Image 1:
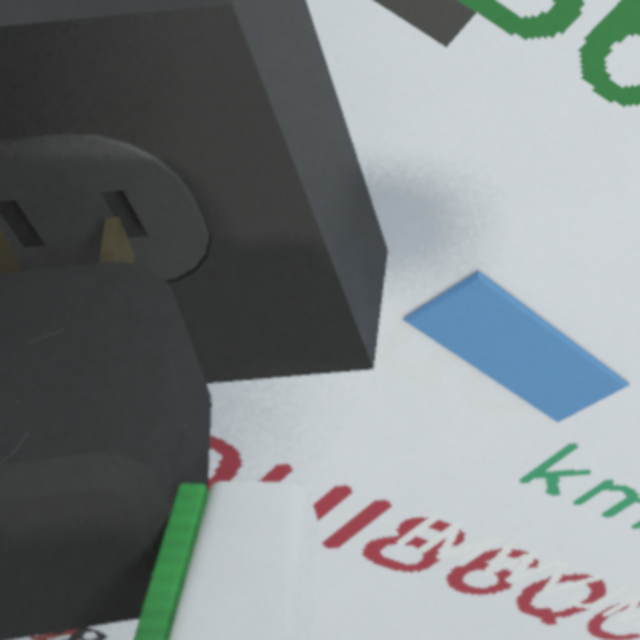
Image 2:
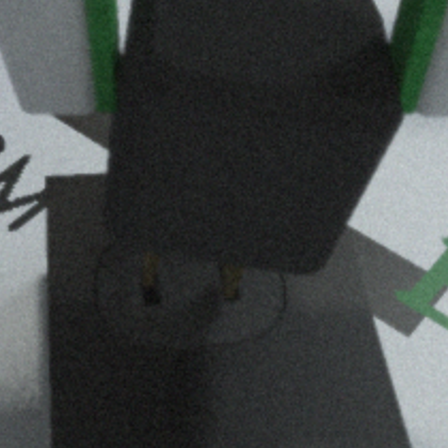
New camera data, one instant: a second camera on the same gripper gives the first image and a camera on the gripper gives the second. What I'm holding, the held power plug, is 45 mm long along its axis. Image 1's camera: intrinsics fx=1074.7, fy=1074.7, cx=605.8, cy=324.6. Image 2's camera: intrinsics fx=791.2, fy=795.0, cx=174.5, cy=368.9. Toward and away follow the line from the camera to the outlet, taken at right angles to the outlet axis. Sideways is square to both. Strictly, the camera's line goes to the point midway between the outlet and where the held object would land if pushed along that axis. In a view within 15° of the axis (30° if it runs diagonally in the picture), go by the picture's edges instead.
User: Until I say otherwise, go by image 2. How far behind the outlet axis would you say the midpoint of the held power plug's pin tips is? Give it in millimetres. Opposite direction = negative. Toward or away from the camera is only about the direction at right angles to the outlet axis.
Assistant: -0.9

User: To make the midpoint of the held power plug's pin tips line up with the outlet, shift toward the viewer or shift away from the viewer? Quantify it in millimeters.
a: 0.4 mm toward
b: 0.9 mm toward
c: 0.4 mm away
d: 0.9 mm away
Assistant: d

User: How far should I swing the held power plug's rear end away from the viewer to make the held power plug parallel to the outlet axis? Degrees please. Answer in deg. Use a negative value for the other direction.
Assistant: -2

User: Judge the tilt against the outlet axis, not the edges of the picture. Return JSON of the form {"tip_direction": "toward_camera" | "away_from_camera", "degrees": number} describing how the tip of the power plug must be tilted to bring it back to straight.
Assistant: {"tip_direction": "away_from_camera", "degrees": 2}

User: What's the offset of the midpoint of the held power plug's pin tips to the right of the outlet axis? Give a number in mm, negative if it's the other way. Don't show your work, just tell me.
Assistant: -0.5

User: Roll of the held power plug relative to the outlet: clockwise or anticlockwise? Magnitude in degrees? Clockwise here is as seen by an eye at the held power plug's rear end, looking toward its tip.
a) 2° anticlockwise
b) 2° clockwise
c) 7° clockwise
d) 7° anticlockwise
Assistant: c

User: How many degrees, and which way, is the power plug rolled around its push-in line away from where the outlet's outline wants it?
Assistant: 7° clockwise.

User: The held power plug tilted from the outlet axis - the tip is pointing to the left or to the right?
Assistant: Left

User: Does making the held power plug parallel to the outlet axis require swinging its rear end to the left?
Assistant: Yes

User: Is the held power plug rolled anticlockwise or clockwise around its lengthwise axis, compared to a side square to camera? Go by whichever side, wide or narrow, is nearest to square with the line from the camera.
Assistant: Anticlockwise
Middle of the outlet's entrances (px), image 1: (72, 219)
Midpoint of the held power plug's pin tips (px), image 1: (63, 241)
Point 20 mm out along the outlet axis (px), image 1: (20, 349)
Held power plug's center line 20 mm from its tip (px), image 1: (40, 370)
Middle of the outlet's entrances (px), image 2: (190, 284)
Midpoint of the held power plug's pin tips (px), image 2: (187, 277)
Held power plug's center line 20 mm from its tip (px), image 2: (218, 184)
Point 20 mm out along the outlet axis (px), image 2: (197, 193)
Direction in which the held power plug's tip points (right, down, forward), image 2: [-0.20, 0.54, 0.82]
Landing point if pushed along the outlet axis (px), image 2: (186, 288)
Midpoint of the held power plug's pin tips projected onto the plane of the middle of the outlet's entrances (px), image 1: (70, 224)
